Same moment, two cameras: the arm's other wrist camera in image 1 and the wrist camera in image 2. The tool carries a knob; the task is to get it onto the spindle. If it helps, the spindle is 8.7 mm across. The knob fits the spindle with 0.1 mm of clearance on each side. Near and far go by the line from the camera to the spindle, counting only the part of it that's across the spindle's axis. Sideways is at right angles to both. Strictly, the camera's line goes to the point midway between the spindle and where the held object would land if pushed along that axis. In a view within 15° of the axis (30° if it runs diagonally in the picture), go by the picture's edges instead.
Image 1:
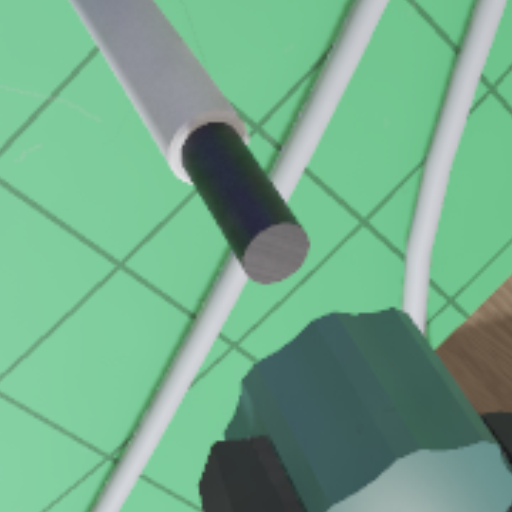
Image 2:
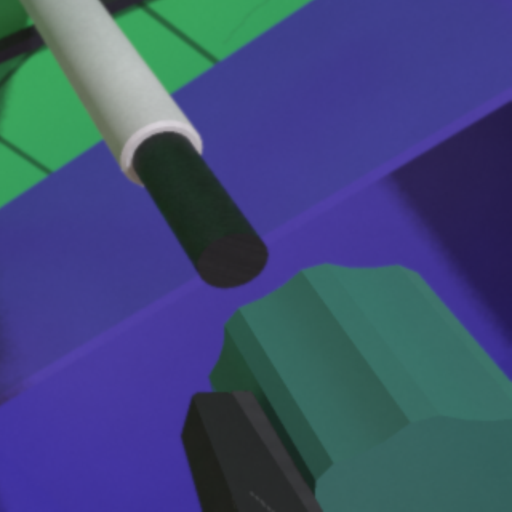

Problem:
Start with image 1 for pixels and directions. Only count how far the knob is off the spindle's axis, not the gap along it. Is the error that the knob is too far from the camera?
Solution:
Yes
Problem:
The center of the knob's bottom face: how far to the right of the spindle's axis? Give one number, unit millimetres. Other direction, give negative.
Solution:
-3
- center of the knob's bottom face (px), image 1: [329, 396]
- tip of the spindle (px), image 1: [276, 254]
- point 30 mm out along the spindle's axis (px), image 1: [379, 426]
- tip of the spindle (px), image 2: [232, 261]
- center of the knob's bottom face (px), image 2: [327, 351]
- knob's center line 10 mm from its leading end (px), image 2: [375, 421]
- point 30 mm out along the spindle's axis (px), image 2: [358, 448]
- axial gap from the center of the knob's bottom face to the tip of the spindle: 21 mm
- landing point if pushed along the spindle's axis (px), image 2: [244, 234]
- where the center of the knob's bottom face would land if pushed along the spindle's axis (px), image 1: [264, 283]
